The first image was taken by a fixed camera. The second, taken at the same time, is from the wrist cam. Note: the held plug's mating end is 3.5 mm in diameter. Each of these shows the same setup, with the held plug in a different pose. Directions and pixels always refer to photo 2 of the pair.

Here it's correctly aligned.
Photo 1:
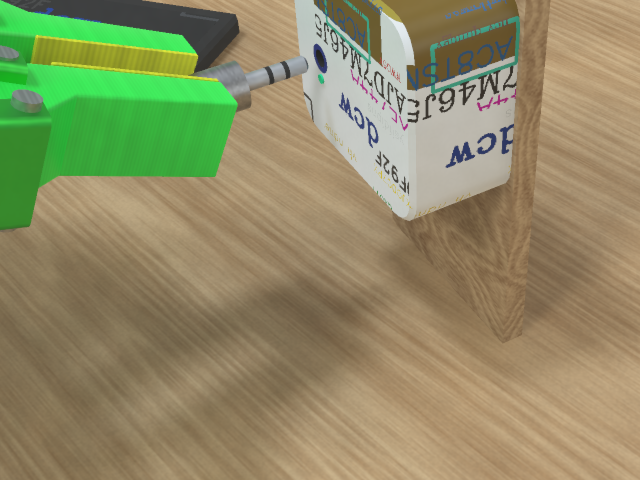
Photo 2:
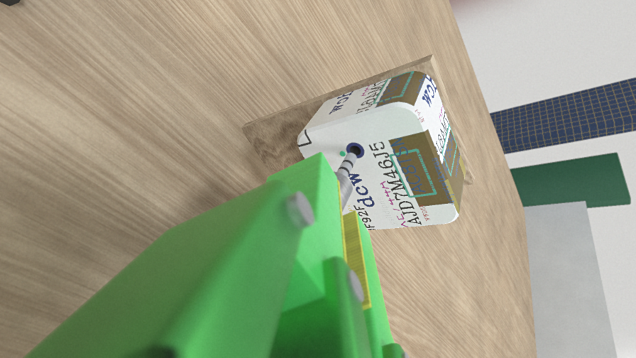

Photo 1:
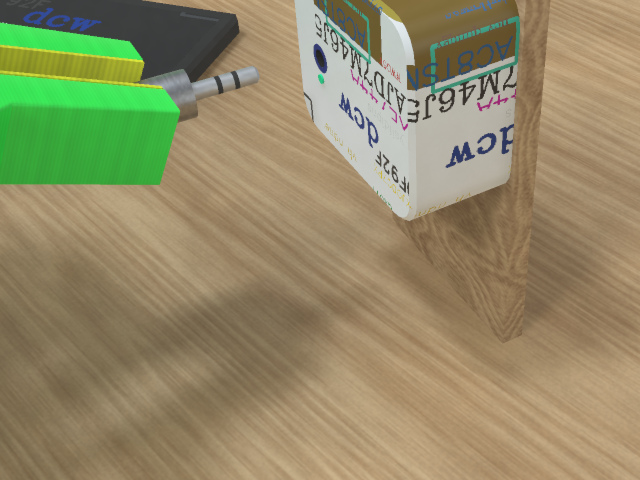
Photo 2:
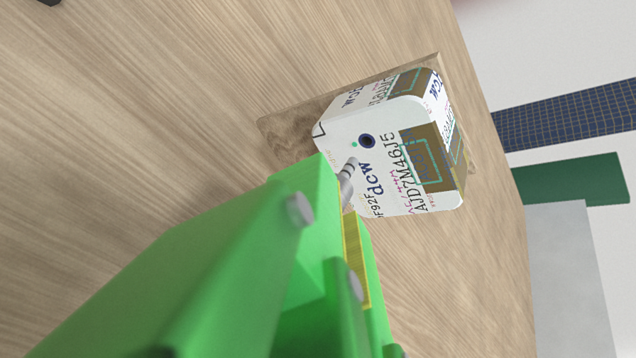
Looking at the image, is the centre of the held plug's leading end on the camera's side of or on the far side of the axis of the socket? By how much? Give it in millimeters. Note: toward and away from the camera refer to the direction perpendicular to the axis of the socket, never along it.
Camera's side, 1.1 mm

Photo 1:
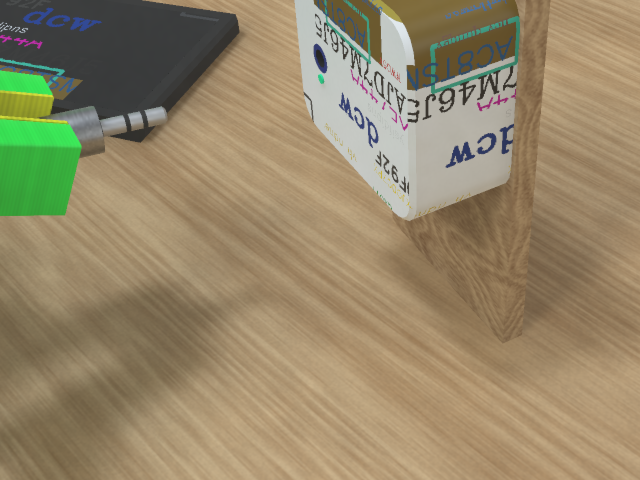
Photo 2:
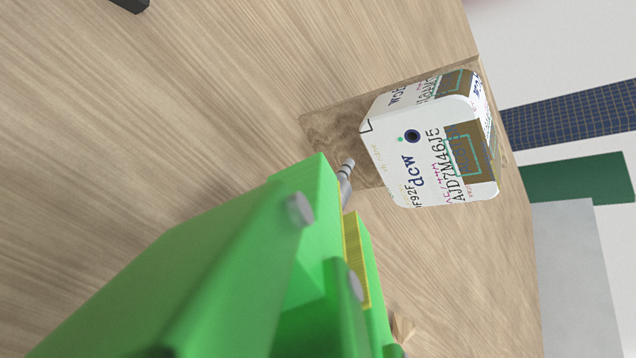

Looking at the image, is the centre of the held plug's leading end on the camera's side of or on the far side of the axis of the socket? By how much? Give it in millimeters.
Camera's side, 2.6 mm
